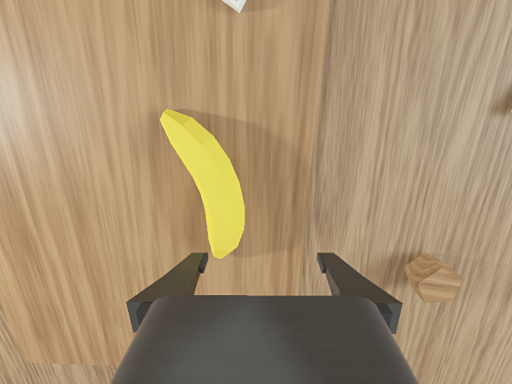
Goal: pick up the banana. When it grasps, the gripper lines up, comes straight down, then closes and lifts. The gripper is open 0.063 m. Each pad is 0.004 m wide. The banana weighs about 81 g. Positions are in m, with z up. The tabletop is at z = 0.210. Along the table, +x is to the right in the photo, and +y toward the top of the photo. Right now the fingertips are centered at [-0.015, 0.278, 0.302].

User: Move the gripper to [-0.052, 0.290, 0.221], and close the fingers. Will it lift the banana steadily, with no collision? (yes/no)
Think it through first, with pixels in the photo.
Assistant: Open fingertips: [183, 189] and [255, 189]
Their height above the table: 0.011 m
Way in: clear.
The fingers overlap it by 0.019 m from their tips.
Width at the pads: 0.035 m
Once gripped, the pads press on it about 15° from head-on.
Weight: about 81 g
Center of mass: [213, 189], 0.001 m horizontally from the middle of where it's gripped
The pads can hold that.
Answer: yes
